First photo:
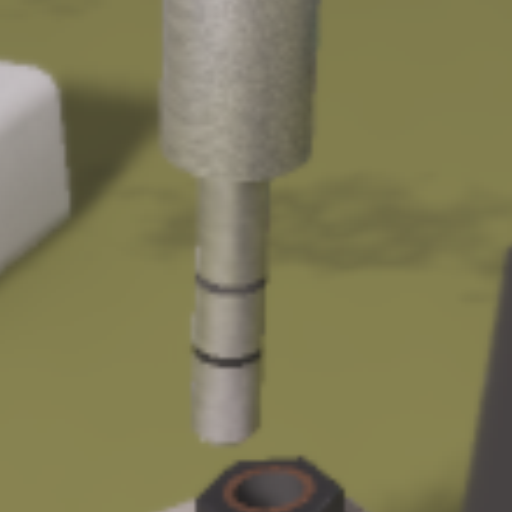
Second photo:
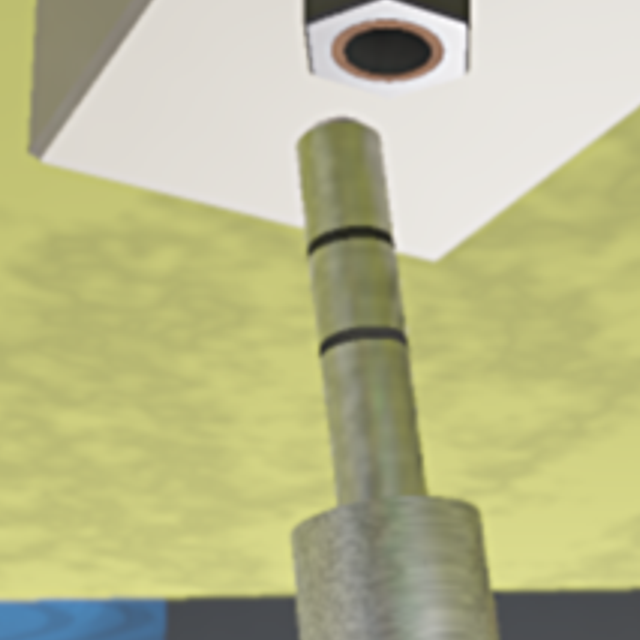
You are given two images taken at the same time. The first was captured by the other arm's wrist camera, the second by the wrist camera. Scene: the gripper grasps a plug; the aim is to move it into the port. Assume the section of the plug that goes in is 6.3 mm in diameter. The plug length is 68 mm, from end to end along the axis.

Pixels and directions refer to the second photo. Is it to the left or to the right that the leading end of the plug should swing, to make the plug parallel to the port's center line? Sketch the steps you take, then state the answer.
Leading end at (337, 132)
30 mm back along its center line: (385, 526)
If it were straight, that would be at (332, 529)
The difference has a component of 53.3 px to the right
At about 14.54 px/mm, that's 53.3 / 14.54 = 3.7 mm
Its back end leans asin(3.7 / 30) = 7° that way, so its leading end points to the left
=> right

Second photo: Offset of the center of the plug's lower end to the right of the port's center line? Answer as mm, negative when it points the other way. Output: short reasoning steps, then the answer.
Leading end at (337, 132), port at (387, 51)
Gap along the axis ≈ 5.9 mm
Pushed straight in, it lands at (337, 58)
Its miss has a component of 50.0 px to the left
Scale that way ≈ 13.7 px/mm
Offset = 50.0 / 13.7 = 3.6 mm
=> -3.6
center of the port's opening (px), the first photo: (269, 490)
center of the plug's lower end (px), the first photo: (225, 432)
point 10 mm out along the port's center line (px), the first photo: (261, 396)
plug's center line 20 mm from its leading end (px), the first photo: (232, 244)
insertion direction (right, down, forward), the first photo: [0.02, 0.92, 0.39]
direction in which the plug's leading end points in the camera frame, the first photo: [-0.09, 0.90, 0.43]
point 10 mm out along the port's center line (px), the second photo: (387, 177)
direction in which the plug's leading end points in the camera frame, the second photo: [-0.12, -0.97, 0.21]
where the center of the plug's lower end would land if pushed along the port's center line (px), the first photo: (229, 487)
